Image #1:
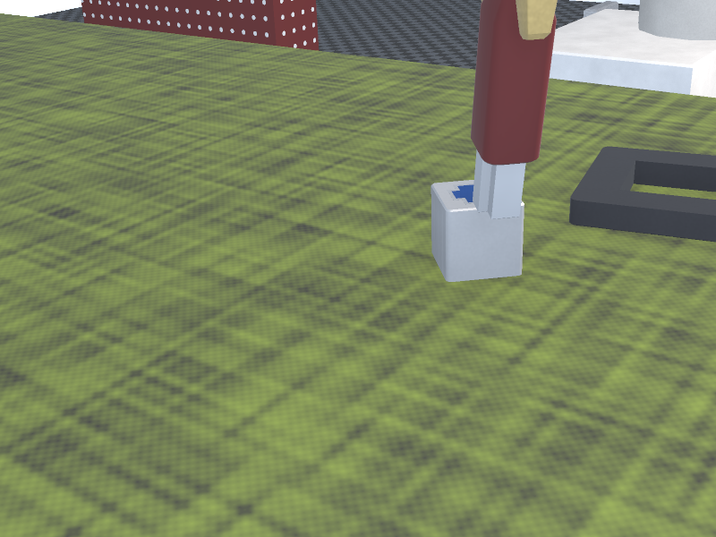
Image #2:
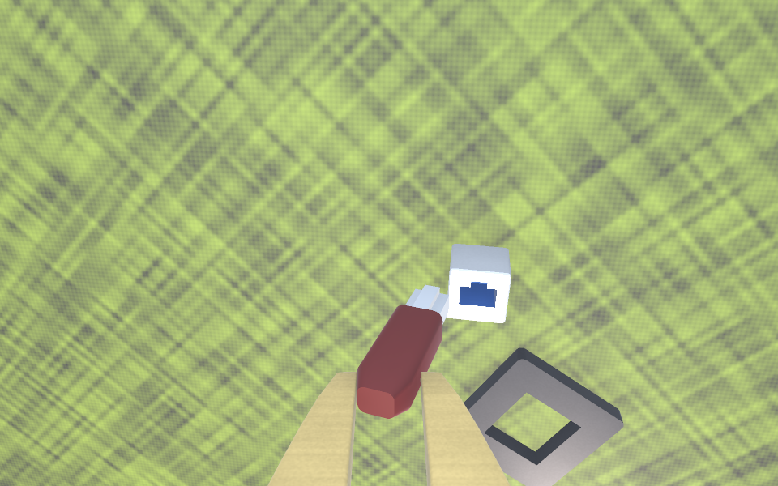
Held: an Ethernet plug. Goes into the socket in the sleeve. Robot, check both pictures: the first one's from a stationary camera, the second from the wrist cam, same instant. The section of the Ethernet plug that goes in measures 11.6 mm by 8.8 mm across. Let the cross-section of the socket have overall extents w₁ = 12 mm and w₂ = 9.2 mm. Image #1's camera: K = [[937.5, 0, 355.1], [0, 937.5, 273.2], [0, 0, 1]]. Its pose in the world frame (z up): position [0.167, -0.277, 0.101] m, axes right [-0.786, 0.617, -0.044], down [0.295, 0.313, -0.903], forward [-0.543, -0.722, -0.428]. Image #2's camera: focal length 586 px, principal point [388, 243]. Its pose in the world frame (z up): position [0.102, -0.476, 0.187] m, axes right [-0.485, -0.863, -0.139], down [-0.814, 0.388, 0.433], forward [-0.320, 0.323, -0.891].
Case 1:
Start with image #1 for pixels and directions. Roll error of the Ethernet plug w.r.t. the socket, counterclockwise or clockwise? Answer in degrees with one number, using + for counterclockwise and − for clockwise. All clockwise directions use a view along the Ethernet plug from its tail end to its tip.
+2

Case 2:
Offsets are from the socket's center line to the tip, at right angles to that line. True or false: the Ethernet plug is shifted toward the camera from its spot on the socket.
True

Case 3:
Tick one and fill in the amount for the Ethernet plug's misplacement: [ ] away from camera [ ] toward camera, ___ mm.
Toward camera, 13.9 mm

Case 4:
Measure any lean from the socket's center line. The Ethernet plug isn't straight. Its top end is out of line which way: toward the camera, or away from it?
toward

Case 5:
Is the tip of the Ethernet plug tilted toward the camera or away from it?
away

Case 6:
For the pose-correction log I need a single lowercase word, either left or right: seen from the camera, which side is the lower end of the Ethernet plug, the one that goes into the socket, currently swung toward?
left

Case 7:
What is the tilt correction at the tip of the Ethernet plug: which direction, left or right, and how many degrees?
Right, 4°

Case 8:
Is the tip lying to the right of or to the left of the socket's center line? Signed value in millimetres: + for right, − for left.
+5.2

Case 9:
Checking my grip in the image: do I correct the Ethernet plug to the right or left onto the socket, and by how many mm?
Left, 5.2 mm
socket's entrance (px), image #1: [476, 193]
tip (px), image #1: [498, 205]
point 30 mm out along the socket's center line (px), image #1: [477, 72]
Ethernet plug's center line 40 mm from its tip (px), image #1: [515, 41]
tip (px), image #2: [432, 300]
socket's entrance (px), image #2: [477, 296]
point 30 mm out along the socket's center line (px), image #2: [477, 351]
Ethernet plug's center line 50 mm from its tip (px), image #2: [378, 397]
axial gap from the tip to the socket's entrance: 2.3 mm
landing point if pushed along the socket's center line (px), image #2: [432, 296]
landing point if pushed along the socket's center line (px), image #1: [498, 214]

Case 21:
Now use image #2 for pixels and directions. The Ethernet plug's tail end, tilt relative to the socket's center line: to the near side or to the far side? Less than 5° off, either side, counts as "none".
none
